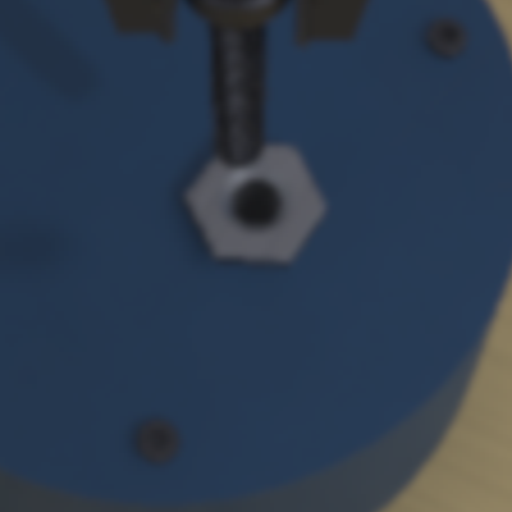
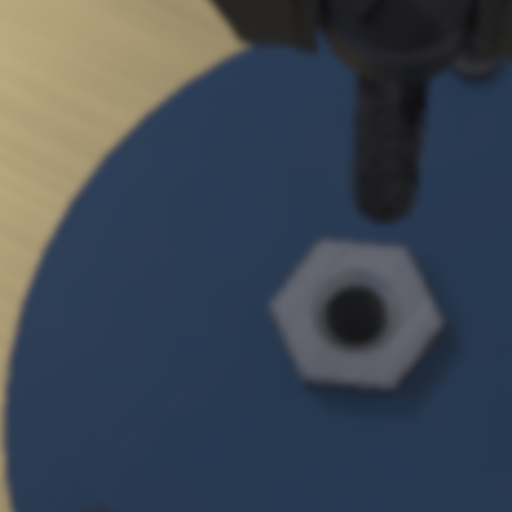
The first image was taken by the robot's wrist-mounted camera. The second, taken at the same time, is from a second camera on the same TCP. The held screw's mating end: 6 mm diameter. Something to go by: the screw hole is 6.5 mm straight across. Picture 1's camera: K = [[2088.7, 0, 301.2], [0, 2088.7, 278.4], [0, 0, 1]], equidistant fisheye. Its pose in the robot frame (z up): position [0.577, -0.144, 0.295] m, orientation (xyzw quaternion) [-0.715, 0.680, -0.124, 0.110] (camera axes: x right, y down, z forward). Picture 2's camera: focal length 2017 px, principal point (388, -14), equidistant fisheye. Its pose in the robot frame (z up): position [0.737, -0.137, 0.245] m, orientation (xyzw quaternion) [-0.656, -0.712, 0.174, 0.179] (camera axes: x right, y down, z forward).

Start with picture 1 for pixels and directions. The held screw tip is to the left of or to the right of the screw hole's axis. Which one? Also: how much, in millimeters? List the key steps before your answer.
Bottom at (239, 146), screw hole at (256, 198)
Gap along the axis ≈ 23.3 mm
Pushed straight in, it lands at (239, 220)
Its miss has a component of 17.0 px to the left
Scale that way ≈ 8.16 px/mm
Offset = 17.0 / 8.16 = 2.1 mm
=> left, 2.1 mm

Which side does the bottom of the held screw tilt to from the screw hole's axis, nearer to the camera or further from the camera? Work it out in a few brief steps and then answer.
If it were straight, the held screw would be seen about 23° from end-on
It's seen about 25° from end-on
Its rear end leans 25 - 23 = 2° further from the camera, so its bottom points nearer to the camera
=> nearer

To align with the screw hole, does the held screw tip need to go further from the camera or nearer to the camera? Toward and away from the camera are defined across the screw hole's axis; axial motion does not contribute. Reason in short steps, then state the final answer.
Picture 1: bottom at (239, 146), screw hole at (256, 198)
Picture 2: bottom at (384, 195), screw hole at (356, 311)
Let g be the gap along the axis, d the offset away from picture 1's camera, and s the offset to the right in picture 1
s ≈ -2.1 mm
In picture 1 it looks 5.8 mm out along the axis: 0.36 g + 0.93 d + 0.01 s = 5.8
In picture 2 it looks 10.5 mm out along the axis: 0.34 g - 0.94 d = 10.5
Solving: g = 23.3 mm, d = -2.8 mm
=> further

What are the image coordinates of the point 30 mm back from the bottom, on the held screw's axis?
(237, 17)

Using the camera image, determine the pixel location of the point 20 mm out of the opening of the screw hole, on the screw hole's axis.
(257, 135)

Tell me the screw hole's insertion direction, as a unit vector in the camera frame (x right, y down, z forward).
[-0.03, 0.33, 0.95]

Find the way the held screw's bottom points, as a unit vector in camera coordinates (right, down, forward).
[-0.02, 0.37, 0.93]

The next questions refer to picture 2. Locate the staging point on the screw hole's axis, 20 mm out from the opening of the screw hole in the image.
(359, 236)

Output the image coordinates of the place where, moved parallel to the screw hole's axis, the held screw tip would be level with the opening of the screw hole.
(378, 285)
